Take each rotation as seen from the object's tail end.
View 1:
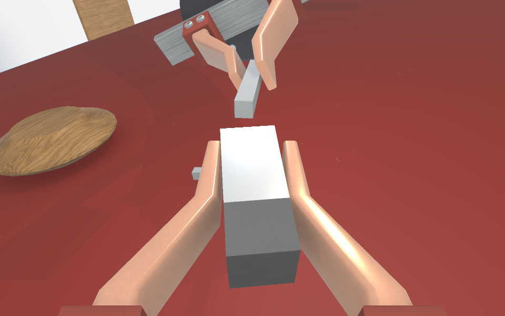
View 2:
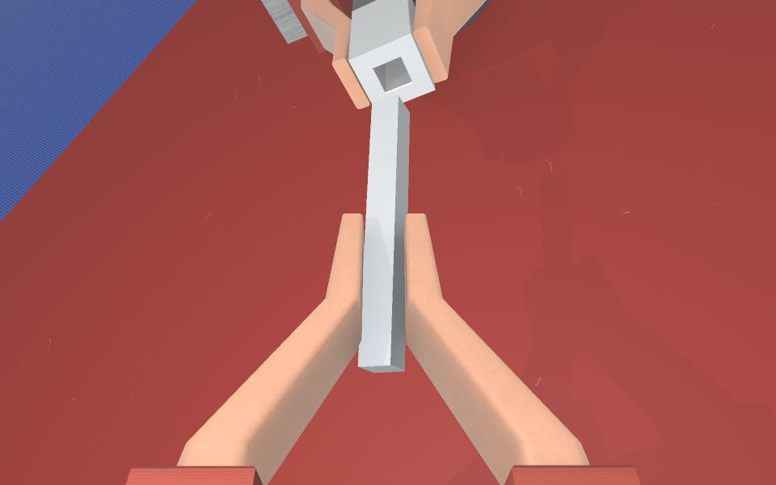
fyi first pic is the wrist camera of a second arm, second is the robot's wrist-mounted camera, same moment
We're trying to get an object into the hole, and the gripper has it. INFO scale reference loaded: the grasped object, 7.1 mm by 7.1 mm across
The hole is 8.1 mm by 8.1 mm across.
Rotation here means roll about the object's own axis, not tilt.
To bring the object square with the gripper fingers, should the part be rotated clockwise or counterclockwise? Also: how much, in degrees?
Clockwise, 25°

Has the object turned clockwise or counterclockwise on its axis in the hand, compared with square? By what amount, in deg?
Counterclockwise, 25°
